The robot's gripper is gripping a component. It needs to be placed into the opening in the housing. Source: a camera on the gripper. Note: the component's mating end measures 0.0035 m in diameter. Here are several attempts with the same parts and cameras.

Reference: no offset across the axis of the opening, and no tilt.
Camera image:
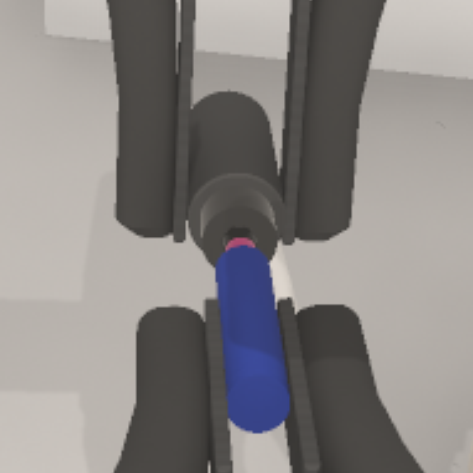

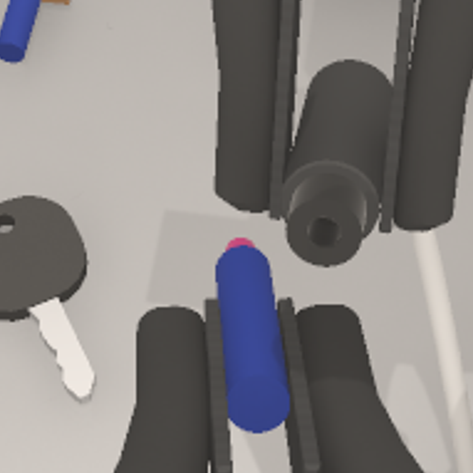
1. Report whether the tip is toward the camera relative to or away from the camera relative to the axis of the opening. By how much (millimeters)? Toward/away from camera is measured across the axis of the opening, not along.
away, 4.4 mm
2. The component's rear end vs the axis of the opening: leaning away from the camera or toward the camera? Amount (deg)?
toward, 8°
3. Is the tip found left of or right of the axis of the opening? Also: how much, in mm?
left, 8.8 mm
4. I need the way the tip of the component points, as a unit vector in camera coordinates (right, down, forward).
[-0.05, -0.30, 0.95]

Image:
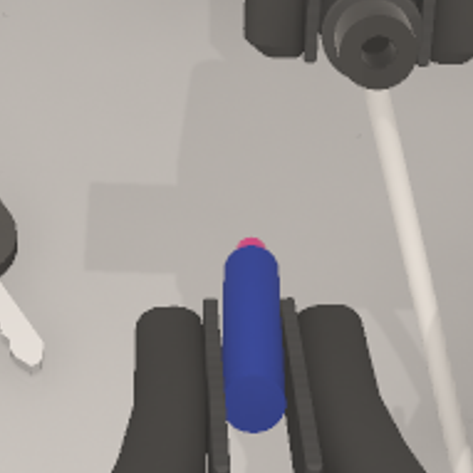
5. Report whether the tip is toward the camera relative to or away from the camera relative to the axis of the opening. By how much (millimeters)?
away, 20.7 mm
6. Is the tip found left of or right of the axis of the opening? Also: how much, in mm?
left, 18.2 mm
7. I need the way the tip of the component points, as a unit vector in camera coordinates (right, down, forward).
[0.00, -0.30, 0.95]

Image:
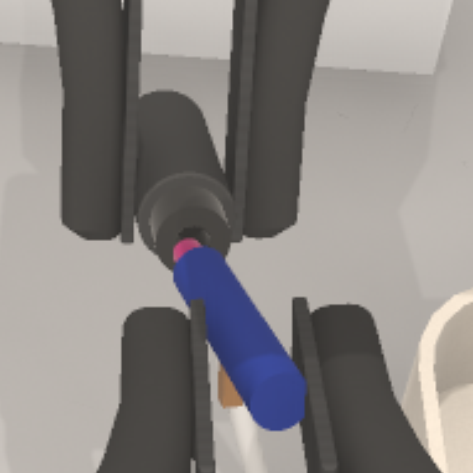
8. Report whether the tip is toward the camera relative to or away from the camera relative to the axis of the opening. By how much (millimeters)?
away, 0.1 mm
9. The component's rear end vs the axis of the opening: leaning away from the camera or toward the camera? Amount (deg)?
away, 2°
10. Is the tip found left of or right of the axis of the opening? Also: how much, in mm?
left, 1.0 mm
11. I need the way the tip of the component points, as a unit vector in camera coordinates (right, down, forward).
[-0.28, -0.30, 0.91]

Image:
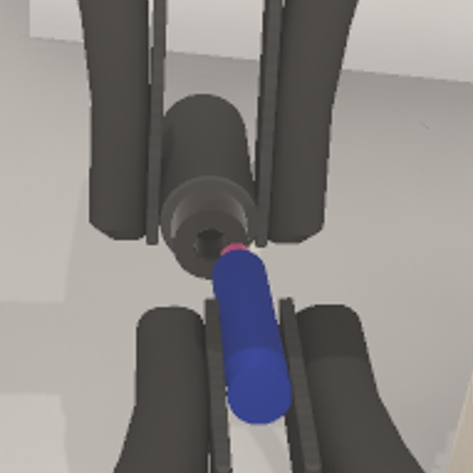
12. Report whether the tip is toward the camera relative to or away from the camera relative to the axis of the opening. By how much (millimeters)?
away, 0.5 mm
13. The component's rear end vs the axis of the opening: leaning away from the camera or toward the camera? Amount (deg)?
toward, 3°
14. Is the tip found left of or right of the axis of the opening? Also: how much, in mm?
right, 2.8 mm
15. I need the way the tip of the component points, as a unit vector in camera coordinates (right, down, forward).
[-0.07, -0.26, 0.96]

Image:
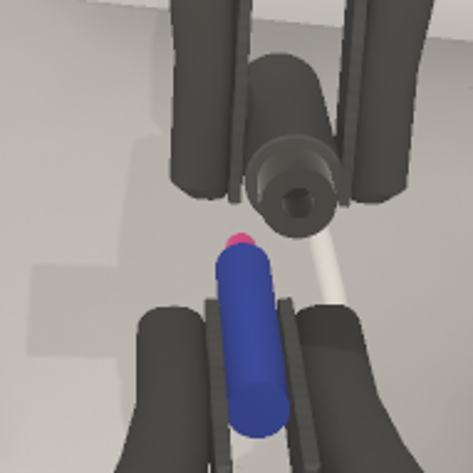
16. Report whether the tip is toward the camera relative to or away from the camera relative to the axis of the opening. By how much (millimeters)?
away, 3.3 mm
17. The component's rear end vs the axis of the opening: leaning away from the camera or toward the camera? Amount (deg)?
away, 1°
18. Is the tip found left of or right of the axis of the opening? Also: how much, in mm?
left, 7.3 mm
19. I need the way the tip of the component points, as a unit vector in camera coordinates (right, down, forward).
[-0.05, -0.34, 0.94]

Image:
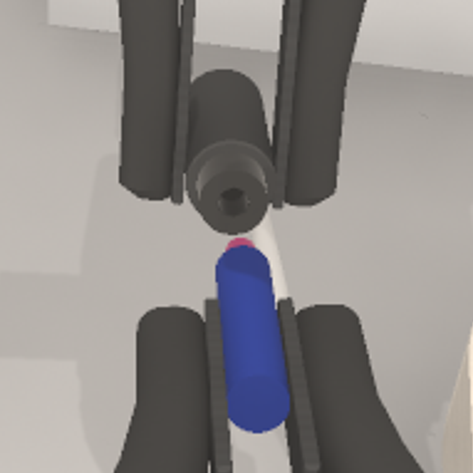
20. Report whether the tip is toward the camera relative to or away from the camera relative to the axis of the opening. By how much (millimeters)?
toward, 2.7 mm
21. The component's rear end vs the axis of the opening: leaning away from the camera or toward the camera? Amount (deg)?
0°
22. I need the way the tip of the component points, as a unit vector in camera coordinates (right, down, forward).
[-0.05, -0.30, 0.95]
